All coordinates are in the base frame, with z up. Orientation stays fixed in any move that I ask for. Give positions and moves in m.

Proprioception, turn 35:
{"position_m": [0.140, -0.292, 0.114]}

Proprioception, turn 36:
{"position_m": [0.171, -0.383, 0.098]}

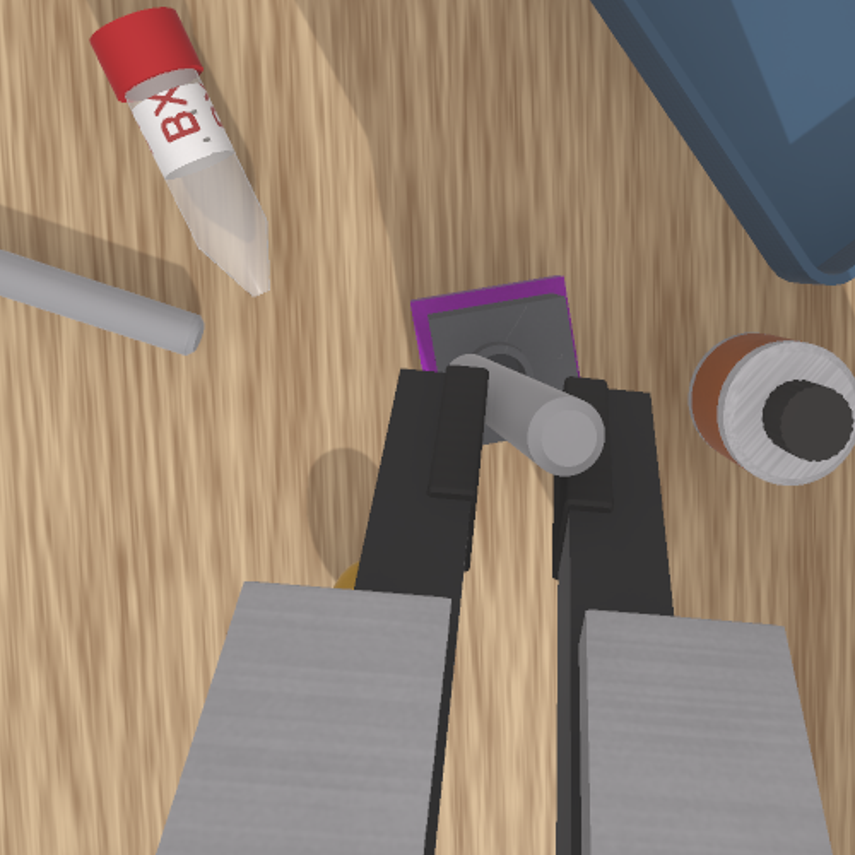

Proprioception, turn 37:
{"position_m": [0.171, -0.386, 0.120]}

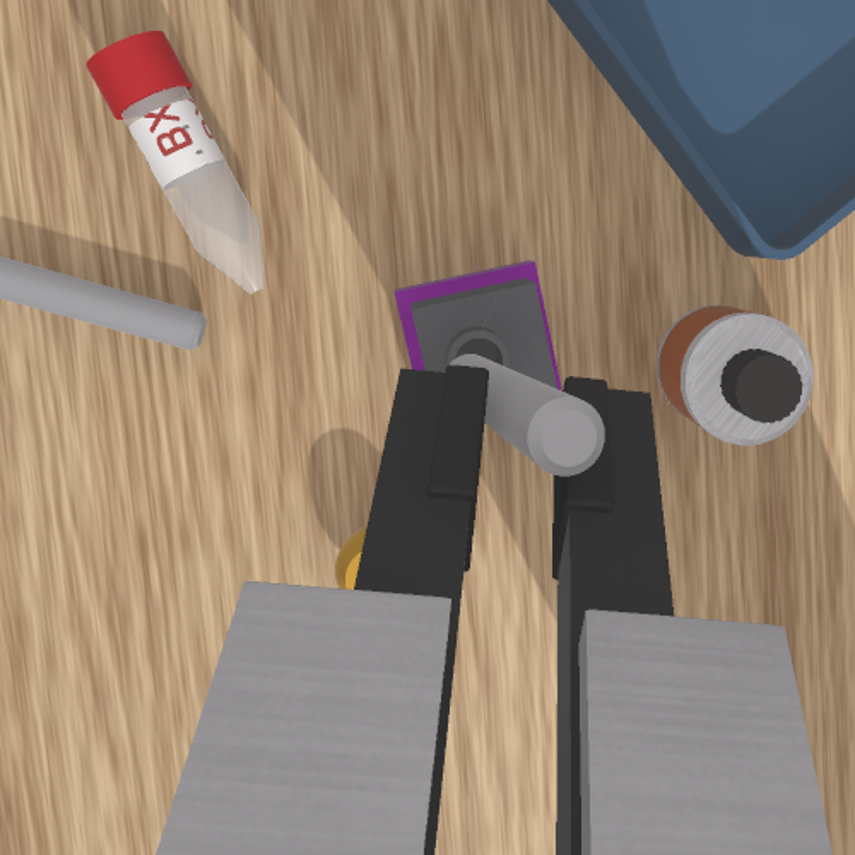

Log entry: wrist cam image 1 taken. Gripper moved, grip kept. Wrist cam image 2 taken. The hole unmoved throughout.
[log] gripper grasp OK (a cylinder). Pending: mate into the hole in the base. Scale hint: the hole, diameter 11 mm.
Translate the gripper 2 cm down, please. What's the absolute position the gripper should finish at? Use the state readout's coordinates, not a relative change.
[0.171, -0.386, 0.100]
